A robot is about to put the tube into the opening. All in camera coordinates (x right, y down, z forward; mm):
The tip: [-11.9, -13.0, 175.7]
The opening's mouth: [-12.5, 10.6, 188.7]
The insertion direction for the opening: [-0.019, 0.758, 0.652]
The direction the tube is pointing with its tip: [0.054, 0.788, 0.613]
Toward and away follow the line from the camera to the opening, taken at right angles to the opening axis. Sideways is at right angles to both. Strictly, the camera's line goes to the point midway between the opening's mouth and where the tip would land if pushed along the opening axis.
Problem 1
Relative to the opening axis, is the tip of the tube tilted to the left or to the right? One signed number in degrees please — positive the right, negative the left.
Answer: 4

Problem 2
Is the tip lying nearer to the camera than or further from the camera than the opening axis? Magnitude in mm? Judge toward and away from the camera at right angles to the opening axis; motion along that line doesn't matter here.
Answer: 5.4 mm further

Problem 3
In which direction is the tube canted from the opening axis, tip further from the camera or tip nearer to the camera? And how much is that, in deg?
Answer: 3° nearer
